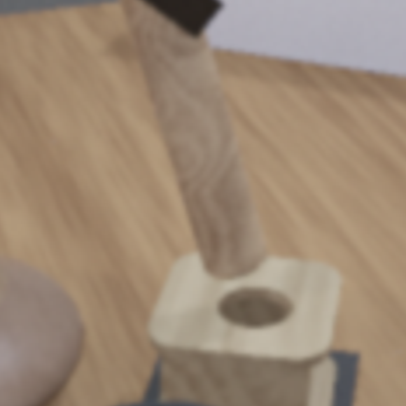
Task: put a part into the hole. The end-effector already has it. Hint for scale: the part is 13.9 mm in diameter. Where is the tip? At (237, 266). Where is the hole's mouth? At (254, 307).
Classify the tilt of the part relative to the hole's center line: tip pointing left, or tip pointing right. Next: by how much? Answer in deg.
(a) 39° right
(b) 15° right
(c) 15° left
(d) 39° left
b
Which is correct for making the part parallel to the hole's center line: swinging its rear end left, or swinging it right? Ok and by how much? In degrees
15° right
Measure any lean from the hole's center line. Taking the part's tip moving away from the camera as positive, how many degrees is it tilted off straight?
-4°
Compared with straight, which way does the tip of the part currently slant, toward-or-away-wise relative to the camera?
Toward the camera
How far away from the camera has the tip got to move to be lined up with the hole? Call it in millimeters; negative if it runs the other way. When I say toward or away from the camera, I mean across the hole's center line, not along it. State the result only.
2
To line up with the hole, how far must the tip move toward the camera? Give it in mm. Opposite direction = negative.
-2
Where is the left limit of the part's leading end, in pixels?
(212, 272)
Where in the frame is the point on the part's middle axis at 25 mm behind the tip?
(205, 157)
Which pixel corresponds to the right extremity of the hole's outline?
(293, 307)
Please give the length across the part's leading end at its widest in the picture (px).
52
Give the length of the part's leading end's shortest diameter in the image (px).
23
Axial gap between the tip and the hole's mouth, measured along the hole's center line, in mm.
12 mm
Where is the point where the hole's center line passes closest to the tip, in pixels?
(255, 261)
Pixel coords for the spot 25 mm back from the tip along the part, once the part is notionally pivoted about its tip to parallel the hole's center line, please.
(237, 158)
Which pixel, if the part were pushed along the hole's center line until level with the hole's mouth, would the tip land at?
(237, 312)
